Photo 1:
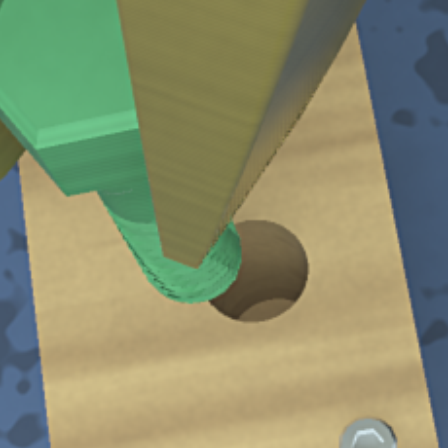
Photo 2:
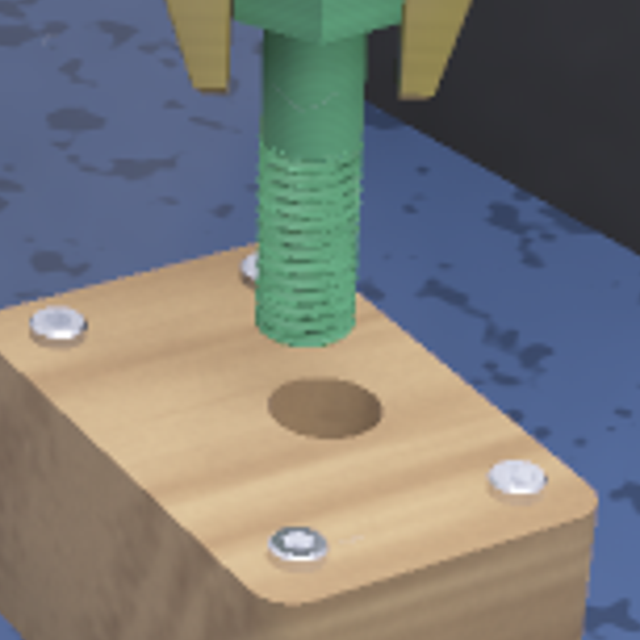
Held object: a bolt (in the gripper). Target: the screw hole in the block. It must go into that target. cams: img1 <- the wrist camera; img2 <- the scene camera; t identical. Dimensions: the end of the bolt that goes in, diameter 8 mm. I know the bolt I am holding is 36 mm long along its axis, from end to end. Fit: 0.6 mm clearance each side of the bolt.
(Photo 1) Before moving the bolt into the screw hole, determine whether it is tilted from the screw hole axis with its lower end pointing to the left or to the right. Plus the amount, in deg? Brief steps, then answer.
Lower end at (193, 258)
30 mm back along its center line: (104, 82)
If it were straight, that would be at (122, 80)
The difference has a component of 17.5 px to the left
At about 16.3 px/mm, that's 17.5 / 16.3 = 1.1 mm
Its top leans asin(1.1 / 30) = 2° that way, so its lower end points to the right
Answer: Right, 2 degrees

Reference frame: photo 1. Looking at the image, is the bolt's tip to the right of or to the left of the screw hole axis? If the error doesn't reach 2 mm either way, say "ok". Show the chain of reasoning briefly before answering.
Lower end at (193, 258), screw hole at (253, 270)
Gap along the axis ≈ 10.0 mm
Pushed straight in, it lands at (210, 301)
Its miss has a component of 50.7 px to the left
Scale that way ≈ 11.95 px/mm
Offset = 50.7 / 11.95 = 4.2 mm
Answer: Left

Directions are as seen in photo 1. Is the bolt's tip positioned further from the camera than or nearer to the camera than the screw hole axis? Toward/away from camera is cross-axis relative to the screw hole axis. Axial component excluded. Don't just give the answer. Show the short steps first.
Photo 1: lower end at (193, 258), screw hole at (253, 270)
Photo 2: lower end at (304, 323), screw hole at (324, 408)
Let g be the gap along the axis, d the offset away from photo 1's camera, and s the offset to the right in photo 1
s ≈ -4.2 mm
In photo 1 it looks 2.3 mm out along the axis: 0.37 g + 0.93 d + 0.04 s = 2.3
In photo 2 it looks 6.4 mm out along the axis: 0.85 g + 0.37 d + 0.37 s = 6.4
Solving: g = 9.9 mm, d = -1.3 mm
Answer: Nearer
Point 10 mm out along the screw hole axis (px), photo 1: (239, 225)
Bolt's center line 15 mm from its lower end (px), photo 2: (310, 154)
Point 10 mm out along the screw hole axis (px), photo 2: (333, 299)
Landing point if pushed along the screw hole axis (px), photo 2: (296, 432)

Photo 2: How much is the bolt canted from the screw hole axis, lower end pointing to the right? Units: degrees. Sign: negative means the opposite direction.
2

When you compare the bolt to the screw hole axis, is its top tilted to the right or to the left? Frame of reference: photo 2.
Left
